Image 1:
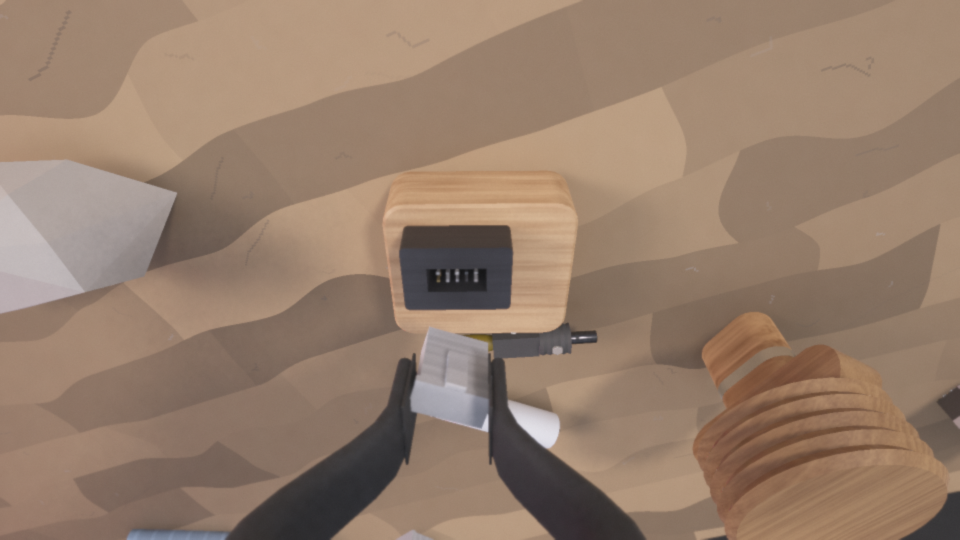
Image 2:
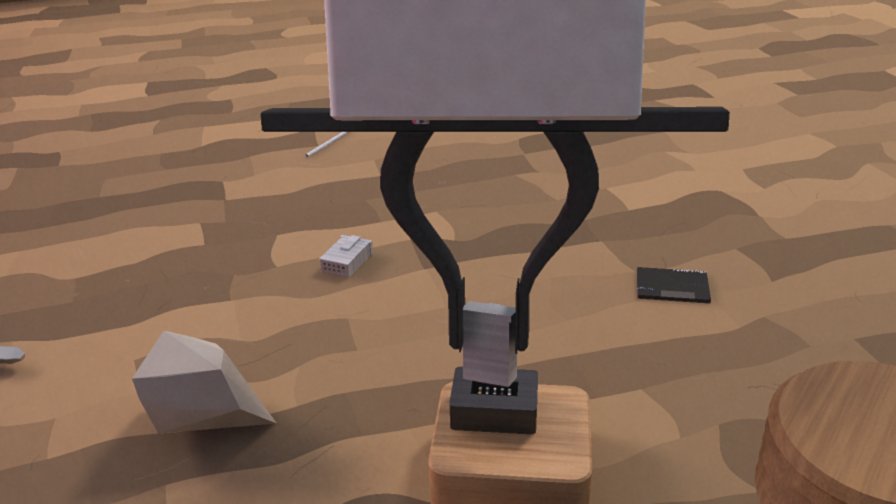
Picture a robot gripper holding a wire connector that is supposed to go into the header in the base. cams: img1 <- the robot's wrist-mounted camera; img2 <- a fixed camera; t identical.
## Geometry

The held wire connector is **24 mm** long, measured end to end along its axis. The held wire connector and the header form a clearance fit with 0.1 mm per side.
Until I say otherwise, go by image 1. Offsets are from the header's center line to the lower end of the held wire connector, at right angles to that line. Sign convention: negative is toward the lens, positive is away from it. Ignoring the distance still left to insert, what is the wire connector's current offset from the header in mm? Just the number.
11.3

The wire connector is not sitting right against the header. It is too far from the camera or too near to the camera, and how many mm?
Too far from the camera, by 11.3 mm.

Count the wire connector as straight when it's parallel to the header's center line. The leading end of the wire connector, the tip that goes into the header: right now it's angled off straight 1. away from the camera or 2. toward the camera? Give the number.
1

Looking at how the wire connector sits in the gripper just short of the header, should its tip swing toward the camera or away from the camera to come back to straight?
Its tip should swing 14° toward the camera.

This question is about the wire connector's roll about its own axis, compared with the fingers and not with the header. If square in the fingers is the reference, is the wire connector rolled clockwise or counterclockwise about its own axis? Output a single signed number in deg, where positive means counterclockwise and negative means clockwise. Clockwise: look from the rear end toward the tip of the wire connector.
-18

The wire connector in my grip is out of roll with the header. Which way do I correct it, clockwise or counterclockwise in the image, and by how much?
Counterclockwise, by 18°.

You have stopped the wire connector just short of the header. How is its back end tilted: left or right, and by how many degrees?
Left, 2°

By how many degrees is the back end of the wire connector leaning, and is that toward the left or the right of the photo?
2°, toward the left.

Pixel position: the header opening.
(457, 280)

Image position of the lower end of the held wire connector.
(454, 346)

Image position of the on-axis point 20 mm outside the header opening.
(455, 334)

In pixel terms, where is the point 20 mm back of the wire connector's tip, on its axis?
(450, 394)

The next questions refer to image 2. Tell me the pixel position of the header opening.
(494, 387)

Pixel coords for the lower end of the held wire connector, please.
(490, 378)

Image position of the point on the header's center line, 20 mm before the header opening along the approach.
(494, 339)

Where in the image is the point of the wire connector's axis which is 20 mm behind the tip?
(489, 320)

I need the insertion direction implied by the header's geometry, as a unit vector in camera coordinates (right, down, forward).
[0.03, 0.86, 0.51]

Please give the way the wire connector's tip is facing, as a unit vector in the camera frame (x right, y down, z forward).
[0.02, 0.96, 0.28]

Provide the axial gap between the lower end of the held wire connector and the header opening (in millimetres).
12.9 mm

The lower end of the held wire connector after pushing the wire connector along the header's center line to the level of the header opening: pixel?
(490, 409)

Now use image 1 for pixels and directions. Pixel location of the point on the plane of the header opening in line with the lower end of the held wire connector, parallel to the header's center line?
(455, 312)
